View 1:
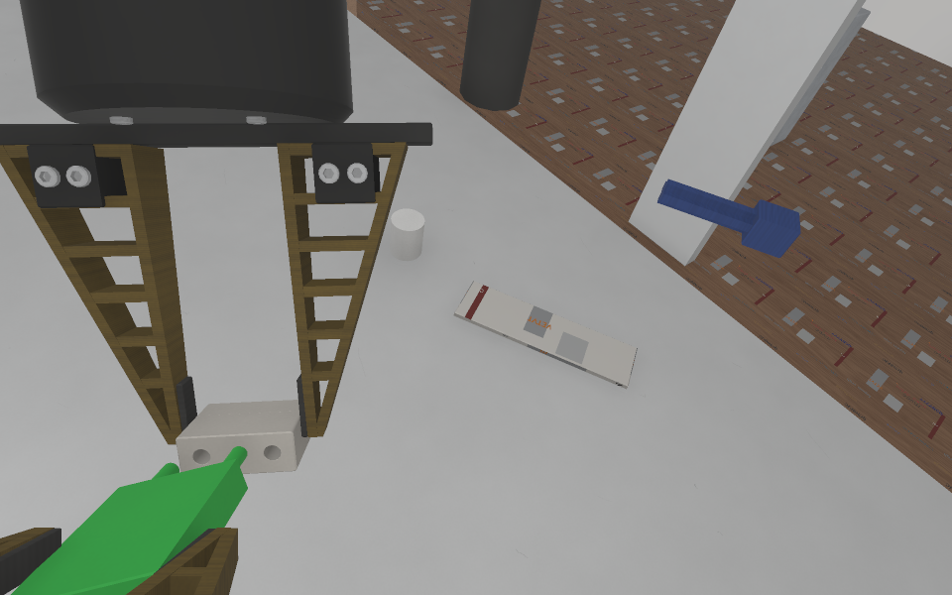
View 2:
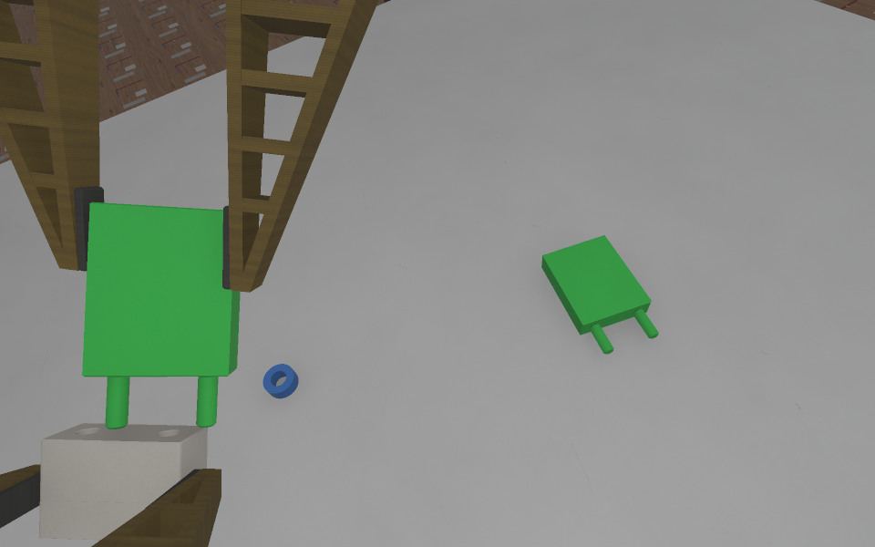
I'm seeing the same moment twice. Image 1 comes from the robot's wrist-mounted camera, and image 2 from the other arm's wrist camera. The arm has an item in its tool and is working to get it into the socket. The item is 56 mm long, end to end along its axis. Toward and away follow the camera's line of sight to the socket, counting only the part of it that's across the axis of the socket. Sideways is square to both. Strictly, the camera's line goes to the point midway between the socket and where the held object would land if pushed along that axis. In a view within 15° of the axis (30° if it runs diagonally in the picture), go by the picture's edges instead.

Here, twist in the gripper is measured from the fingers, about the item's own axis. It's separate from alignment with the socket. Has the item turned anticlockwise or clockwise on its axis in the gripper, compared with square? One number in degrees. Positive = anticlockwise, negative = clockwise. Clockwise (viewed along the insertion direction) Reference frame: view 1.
12.2
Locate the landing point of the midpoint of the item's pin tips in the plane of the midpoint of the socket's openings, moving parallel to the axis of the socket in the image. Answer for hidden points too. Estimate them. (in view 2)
(161, 432)
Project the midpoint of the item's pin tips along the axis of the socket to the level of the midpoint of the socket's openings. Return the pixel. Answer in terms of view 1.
(208, 457)
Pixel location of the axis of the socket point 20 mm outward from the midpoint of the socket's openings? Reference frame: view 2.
(130, 354)
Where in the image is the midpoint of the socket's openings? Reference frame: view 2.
(128, 432)
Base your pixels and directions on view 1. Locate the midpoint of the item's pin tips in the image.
(206, 460)
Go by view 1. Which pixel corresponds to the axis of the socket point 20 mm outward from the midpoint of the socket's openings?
(211, 493)
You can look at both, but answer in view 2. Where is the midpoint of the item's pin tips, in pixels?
(162, 426)
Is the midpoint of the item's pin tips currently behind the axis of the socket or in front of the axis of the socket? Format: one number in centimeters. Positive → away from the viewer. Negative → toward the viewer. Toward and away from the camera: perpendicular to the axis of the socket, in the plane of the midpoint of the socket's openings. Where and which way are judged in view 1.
0.55
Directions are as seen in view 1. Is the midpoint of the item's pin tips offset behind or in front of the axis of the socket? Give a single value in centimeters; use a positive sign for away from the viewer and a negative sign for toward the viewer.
0.55
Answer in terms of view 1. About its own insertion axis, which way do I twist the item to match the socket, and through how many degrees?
Clockwise, through 12.4 degrees.
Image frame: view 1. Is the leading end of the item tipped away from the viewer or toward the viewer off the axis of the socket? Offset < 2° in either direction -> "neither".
neither
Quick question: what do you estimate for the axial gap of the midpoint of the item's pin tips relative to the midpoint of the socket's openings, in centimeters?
0.16 cm
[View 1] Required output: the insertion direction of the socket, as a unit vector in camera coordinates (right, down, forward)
[-0.09, -0.24, 0.97]
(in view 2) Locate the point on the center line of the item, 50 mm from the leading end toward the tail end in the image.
(170, 233)
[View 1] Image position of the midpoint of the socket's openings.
(237, 455)
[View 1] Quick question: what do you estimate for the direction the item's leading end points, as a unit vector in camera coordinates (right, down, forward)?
[-0.07, -0.24, 0.97]
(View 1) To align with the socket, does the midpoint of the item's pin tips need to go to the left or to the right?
Right
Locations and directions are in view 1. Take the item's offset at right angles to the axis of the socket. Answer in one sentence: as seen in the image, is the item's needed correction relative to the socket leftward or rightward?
Its needed correction is rightward.
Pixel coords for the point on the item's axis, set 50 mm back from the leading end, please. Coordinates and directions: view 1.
(104, 586)
